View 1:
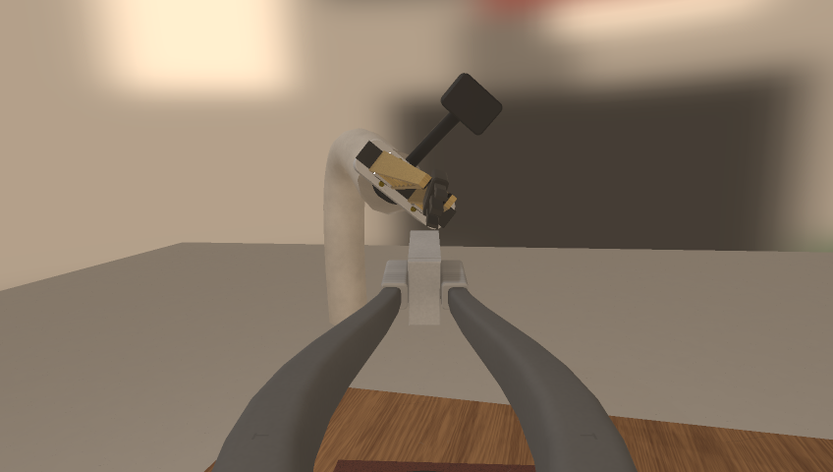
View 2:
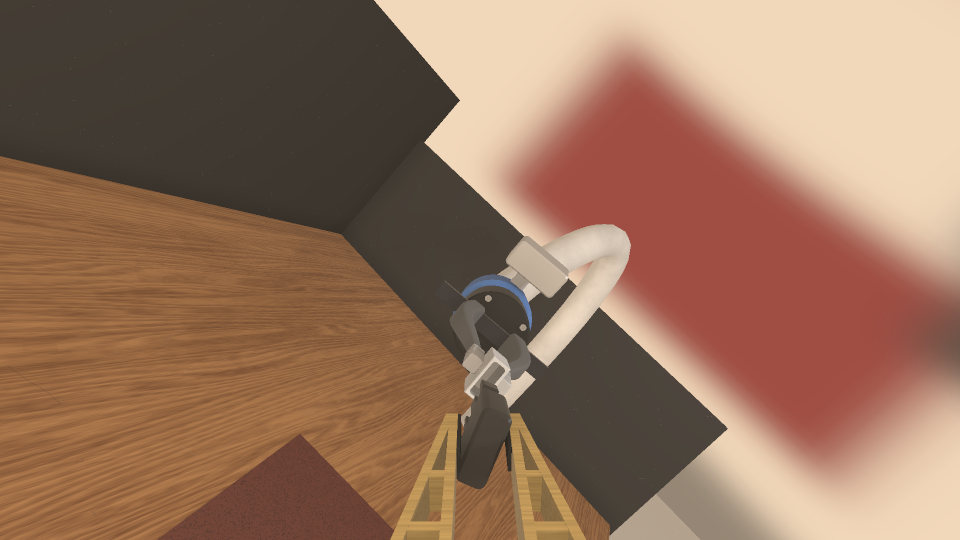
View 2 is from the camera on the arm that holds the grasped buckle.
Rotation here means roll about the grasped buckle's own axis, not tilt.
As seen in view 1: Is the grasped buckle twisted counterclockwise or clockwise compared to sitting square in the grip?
counterclockwise
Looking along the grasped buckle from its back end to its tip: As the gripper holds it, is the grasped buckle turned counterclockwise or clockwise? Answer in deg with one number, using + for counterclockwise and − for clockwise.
-23.2
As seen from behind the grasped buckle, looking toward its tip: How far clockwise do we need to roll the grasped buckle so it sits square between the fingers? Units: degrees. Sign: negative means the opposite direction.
-23.2
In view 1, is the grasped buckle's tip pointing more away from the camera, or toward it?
toward
